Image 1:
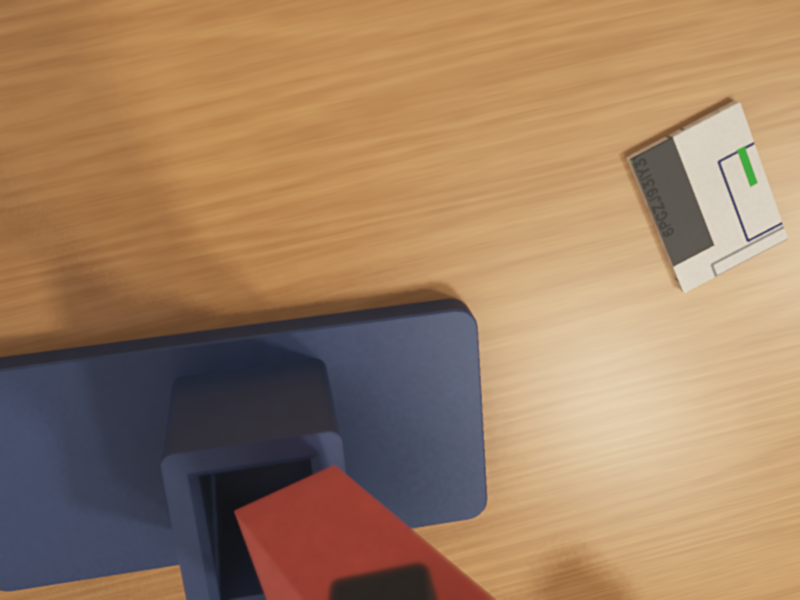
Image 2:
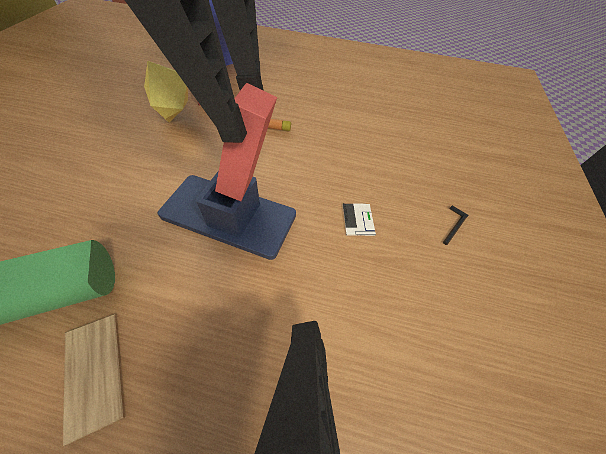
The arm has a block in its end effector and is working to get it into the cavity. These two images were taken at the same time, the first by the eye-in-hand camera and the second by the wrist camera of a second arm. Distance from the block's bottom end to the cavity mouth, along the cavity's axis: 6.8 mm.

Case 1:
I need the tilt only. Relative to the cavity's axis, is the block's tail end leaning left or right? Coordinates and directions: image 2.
Right
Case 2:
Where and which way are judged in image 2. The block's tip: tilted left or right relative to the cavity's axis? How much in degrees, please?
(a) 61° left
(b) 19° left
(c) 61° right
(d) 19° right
b
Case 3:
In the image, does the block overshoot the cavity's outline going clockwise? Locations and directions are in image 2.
No.
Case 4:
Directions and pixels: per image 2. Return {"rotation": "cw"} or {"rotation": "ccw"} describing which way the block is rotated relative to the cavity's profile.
{"rotation": "ccw"}
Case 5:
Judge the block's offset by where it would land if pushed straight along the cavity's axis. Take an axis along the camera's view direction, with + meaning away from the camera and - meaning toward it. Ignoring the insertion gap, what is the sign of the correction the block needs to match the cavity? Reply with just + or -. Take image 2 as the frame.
+
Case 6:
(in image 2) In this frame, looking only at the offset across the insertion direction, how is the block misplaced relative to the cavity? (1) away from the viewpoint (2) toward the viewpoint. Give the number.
2
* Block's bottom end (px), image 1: (307, 551)
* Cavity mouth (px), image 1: (264, 536)
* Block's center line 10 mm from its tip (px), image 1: (327, 574)
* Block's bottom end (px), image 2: (234, 184)
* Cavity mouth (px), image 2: (227, 188)
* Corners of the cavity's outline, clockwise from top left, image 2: (224, 173), (247, 180), (230, 205), (205, 197)
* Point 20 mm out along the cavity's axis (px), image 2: (221, 168)
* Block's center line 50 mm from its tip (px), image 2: (249, 123)
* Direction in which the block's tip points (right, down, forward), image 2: [-0.36, 0.56, 0.74]
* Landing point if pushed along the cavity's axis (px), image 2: (236, 191)
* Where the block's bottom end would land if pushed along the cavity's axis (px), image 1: (304, 528)
